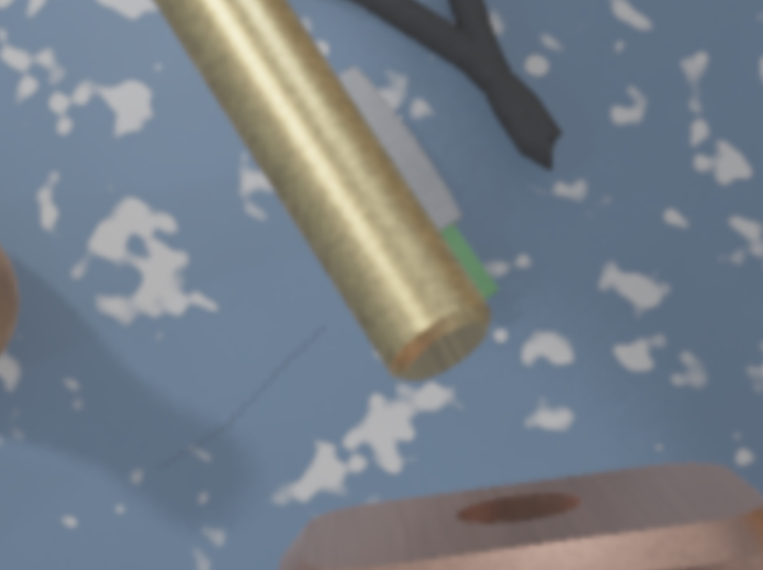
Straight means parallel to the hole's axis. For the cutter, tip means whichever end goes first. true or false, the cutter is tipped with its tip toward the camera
true

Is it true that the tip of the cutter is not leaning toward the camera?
No

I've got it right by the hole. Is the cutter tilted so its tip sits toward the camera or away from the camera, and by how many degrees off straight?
Tip toward the camera, 28°

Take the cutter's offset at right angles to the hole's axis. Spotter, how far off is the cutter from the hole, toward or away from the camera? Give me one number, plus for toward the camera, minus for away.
-5.6 mm

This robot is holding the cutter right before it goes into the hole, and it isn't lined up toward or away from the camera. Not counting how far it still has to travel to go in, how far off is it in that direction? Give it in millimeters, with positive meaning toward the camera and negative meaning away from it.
-5.6 mm

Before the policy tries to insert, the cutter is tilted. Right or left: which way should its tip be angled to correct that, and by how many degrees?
Left, 25 degrees

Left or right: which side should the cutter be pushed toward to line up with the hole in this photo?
right
